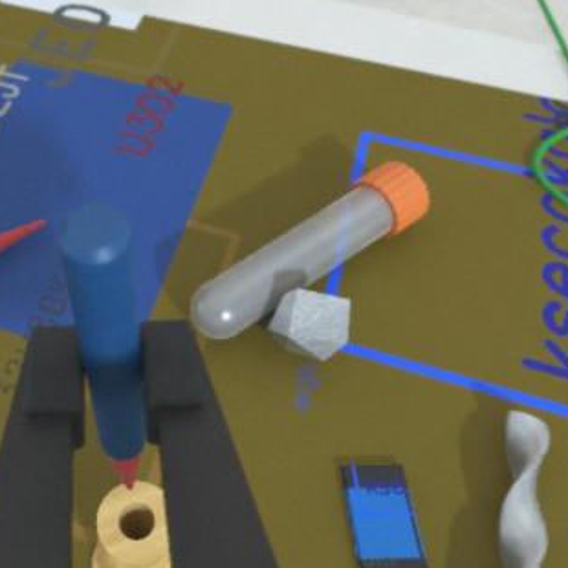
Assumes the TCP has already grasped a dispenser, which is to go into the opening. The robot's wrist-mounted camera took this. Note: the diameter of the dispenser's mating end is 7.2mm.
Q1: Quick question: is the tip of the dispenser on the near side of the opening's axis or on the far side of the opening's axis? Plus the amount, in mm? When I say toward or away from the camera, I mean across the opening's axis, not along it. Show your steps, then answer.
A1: Bottom at [129, 486], opening at [136, 521]
Gap along the axis ≈ 12.2 mm
Pushed straight in, it lands at [130, 509]
Its miss has a component of 11.3 px to the far side
Scale that way ≈ 4.94 px/mm
Offset = 11.3 / 4.94 = 2.3 mm
So: Far side, 2.3 mm
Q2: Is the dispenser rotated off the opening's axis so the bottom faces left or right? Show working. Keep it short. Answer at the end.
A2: Bottom at [129, 486]
50 mm back along its center line: [114, 380]
If it were straight, that would be at [127, 353]
The difference has a component of 12.8 px left
At about 6.72 px/mm, that's 12.8 / 6.72 = 1.9 mm
Its top leans asin(1.9 / 50) = 2° that way, so its bottom points right
So: Right
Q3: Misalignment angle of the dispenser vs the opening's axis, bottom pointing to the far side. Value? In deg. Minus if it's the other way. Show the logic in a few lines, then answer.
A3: If it were straight, the dispenser would be seen about 22° from end-on
It's seen about 17° from end-on
Its top leans 22 - 17 = 5° to the near side, so its bottom points to the far side
So: 5
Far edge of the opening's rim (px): [136, 502]
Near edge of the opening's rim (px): [136, 540]
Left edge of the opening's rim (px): [118, 521]
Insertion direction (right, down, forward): [0.00, 0.69, 0.72]
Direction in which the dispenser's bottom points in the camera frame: [0.03, 0.63, 0.78]
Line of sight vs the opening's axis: 20°
